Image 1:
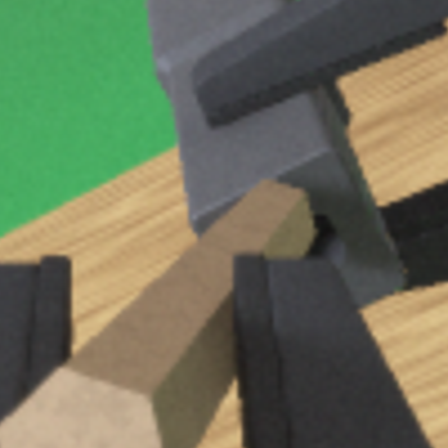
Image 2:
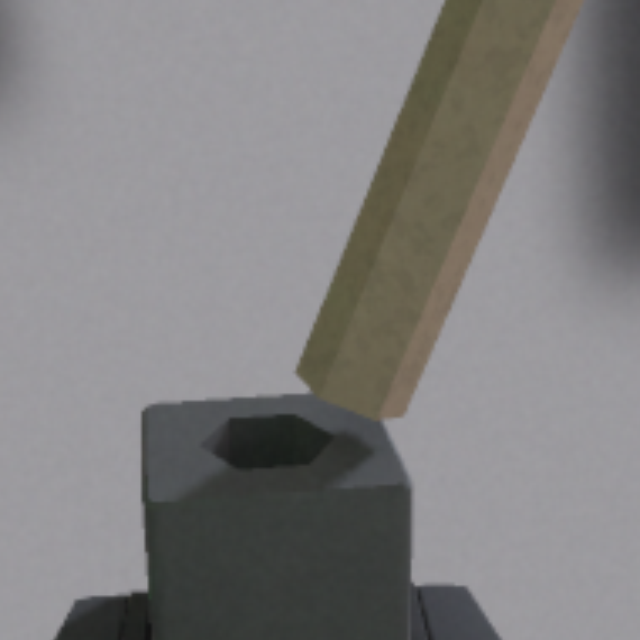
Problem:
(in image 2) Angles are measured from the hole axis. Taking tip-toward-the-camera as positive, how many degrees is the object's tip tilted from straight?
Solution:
6.0 degrees
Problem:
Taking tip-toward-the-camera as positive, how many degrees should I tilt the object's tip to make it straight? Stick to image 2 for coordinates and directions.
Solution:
-6.0 degrees
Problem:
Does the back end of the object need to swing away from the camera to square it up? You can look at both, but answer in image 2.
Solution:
No
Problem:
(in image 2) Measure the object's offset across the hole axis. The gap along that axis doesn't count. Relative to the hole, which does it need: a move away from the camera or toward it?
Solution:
toward
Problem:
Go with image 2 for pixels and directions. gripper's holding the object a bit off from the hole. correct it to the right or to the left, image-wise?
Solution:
to the left
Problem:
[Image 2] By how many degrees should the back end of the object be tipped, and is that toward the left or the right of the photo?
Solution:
22.1°, toward the left.
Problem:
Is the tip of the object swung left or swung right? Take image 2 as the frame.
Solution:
It's swung left.
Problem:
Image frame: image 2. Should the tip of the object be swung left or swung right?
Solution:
It should be swung right.
